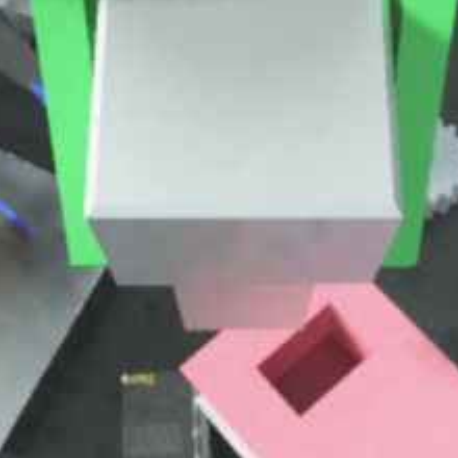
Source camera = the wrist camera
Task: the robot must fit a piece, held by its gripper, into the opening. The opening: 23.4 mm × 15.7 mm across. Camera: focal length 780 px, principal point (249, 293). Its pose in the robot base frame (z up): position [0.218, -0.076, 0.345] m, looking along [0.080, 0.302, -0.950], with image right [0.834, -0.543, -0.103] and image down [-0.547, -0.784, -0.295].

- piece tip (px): (244, 293)
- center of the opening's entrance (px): (315, 359)
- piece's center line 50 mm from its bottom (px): (244, 174)
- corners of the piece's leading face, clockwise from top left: (186, 257), (301, 257), (303, 329), (185, 329)
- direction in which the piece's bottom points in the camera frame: [-0.01, 0.31, 0.95]
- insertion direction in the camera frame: [0.10, 0.30, 0.95]
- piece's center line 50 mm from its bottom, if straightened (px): (202, 179)
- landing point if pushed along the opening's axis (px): (260, 338)
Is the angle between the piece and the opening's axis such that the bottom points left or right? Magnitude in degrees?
left, 6°
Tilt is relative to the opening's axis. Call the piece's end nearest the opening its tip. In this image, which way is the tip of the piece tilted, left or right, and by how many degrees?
Left, 6 degrees
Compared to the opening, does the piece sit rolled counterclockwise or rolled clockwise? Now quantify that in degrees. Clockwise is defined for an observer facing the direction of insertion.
clockwise, 40°
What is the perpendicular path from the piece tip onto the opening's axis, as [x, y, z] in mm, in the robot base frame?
[7.6, -11.3, 0.0]
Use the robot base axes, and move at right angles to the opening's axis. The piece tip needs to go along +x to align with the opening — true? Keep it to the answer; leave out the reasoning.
yes
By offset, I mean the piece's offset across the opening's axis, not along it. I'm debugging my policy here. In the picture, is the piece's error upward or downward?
Upward
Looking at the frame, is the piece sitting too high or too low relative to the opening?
Too high
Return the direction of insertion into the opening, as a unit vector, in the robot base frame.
[0.00, 0.00, -1.00]
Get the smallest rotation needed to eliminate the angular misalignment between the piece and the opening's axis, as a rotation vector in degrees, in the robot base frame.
[-3, -6, 0]
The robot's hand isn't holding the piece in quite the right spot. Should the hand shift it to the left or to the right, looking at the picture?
It should shift it to the right.
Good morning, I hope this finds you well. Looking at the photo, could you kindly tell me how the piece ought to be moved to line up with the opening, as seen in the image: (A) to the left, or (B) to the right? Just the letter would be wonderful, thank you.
B
